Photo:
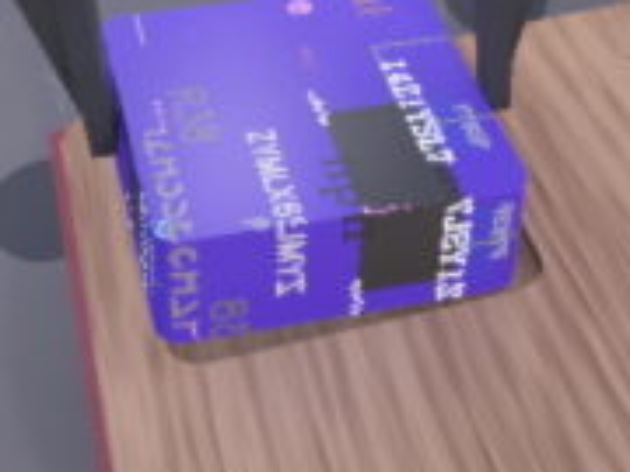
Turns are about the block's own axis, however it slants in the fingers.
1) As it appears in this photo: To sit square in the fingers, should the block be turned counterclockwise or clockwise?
Clockwise
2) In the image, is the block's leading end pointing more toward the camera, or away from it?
Away
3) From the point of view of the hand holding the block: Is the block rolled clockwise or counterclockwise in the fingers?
Counterclockwise
